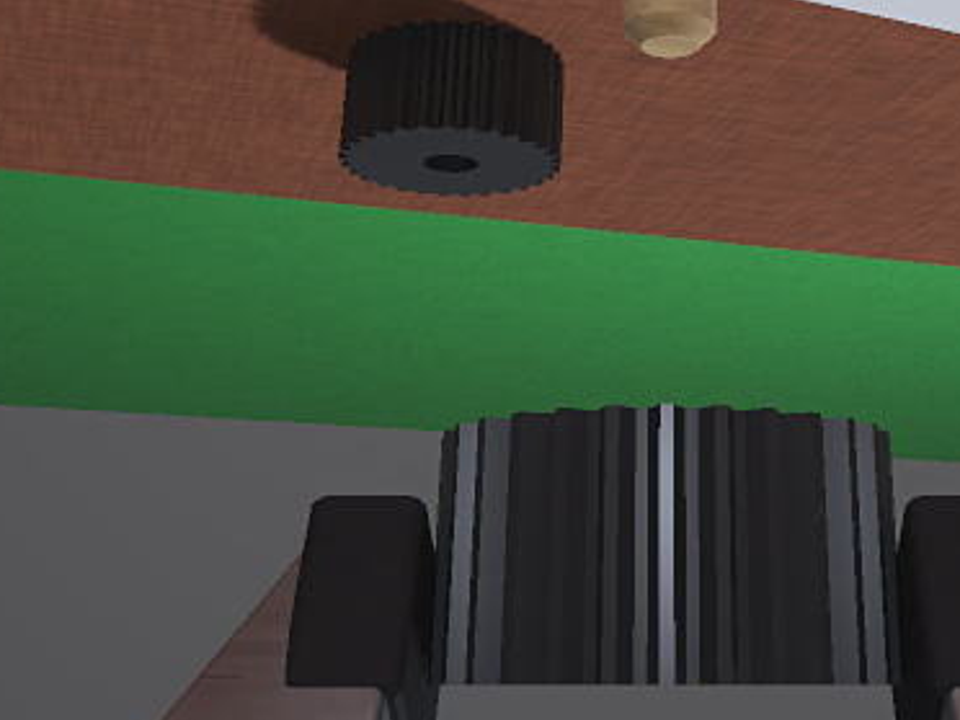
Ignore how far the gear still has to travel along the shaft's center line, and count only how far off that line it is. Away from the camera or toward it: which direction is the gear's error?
Away from the camera.
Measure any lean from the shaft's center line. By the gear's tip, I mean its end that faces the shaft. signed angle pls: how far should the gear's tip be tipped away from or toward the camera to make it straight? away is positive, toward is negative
+2°
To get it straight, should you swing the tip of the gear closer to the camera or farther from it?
farther
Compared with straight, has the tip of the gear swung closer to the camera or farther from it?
closer
